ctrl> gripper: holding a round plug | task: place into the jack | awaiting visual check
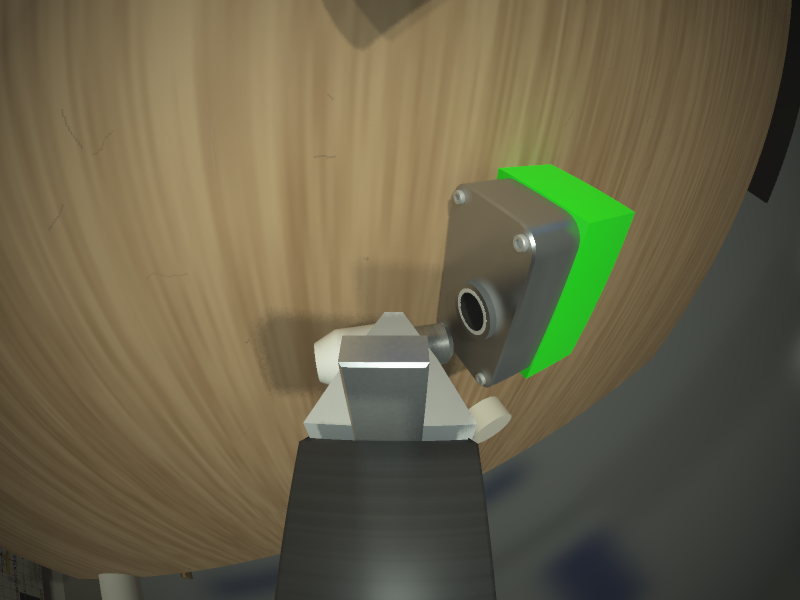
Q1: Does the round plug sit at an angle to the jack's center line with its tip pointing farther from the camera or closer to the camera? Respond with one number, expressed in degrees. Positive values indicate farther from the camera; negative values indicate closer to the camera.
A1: -7

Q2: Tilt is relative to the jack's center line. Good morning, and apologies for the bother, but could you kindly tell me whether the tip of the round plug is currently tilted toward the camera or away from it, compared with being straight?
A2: Toward

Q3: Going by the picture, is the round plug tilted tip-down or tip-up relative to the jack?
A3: tip-down

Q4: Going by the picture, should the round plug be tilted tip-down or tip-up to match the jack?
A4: tip-up

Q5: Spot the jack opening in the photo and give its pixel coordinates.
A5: [471, 311]

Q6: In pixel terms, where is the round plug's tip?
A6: [448, 342]

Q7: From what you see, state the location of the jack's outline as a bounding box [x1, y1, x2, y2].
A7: [460, 292, 483, 331]

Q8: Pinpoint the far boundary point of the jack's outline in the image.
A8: [462, 315]

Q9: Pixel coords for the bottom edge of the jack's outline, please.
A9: [478, 330]

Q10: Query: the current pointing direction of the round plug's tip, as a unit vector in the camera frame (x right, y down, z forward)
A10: [0.97, -0.13, 0.20]

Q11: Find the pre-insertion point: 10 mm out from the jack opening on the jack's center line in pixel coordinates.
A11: [447, 320]

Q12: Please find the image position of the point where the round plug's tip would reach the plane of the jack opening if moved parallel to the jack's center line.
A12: [478, 330]
